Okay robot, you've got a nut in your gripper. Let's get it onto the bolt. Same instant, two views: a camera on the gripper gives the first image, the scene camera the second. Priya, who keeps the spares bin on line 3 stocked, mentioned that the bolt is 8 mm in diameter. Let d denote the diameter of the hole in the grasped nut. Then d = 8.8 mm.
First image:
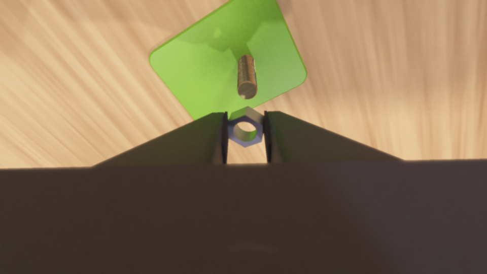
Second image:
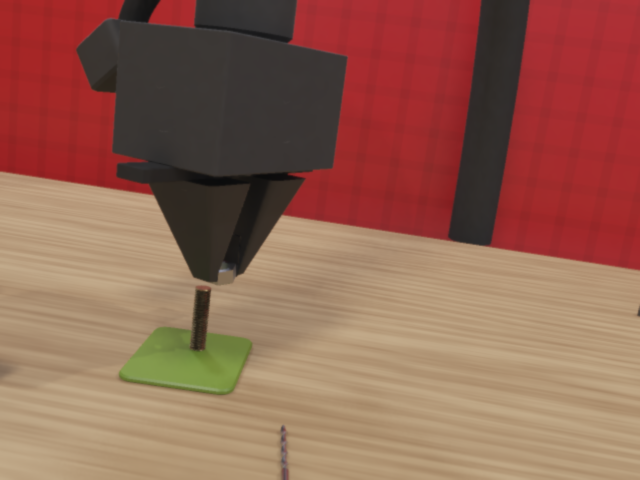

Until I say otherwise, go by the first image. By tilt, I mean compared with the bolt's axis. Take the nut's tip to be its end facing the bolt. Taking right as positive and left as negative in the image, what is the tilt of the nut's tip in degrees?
10°
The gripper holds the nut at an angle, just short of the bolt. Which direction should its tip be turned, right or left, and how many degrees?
Left, 10 degrees
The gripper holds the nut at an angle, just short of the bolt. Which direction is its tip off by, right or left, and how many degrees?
Right, 10 degrees
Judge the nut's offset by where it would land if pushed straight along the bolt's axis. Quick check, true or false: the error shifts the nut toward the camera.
False
